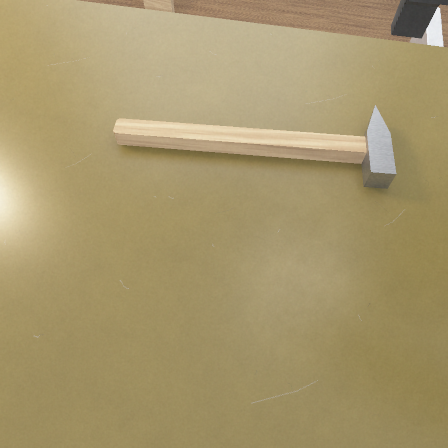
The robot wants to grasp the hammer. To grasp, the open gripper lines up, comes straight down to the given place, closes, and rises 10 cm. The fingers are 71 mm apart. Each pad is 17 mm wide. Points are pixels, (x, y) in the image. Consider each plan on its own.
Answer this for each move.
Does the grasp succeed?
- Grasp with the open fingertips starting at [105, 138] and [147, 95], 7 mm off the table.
No
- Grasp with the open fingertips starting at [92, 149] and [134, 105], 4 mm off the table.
No
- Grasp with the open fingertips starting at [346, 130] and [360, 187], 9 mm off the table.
Yes
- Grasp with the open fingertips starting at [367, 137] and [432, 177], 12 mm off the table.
No
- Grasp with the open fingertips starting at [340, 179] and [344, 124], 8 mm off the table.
Yes
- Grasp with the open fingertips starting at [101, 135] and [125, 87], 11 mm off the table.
No
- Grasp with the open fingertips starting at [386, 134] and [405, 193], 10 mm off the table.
No
